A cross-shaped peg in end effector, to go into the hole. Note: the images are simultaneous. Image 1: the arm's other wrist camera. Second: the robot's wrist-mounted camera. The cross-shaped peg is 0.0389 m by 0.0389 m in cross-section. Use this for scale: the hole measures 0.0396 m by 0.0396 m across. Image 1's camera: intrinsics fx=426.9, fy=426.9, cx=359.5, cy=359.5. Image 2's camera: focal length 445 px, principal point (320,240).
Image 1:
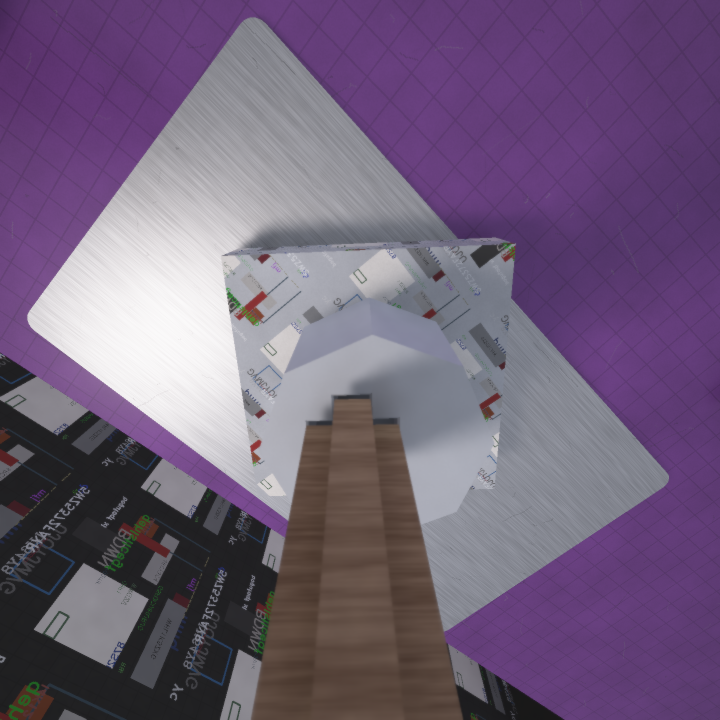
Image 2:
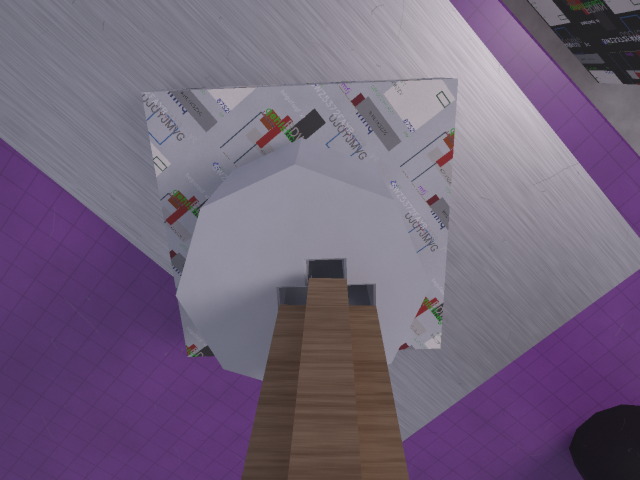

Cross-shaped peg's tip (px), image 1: (352,440)
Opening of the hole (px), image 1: (353,435)
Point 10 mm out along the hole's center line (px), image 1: (353,448)
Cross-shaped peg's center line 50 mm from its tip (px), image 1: (353,524)
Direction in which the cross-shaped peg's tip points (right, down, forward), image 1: [-0.02, -0.36, 0.93]
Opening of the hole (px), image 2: (326,303)
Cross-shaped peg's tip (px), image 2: (327,321)
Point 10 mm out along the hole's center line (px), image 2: (327,315)
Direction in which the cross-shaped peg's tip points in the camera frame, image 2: [0.02, -0.36, 0.93]
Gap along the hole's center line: 8.8 mm
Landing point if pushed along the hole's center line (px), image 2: (327,310)
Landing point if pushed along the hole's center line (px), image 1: (353,429)
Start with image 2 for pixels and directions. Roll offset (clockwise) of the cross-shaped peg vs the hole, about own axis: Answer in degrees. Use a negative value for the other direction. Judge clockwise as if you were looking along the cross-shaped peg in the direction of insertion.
2
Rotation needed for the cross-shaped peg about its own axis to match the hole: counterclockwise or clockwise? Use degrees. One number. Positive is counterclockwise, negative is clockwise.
2
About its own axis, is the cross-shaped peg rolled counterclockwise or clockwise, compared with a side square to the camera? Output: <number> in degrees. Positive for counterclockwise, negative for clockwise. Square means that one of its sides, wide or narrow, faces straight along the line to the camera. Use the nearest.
0
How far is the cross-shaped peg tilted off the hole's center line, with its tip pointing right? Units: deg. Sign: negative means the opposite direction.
1
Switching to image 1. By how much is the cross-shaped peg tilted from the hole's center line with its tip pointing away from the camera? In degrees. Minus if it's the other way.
0
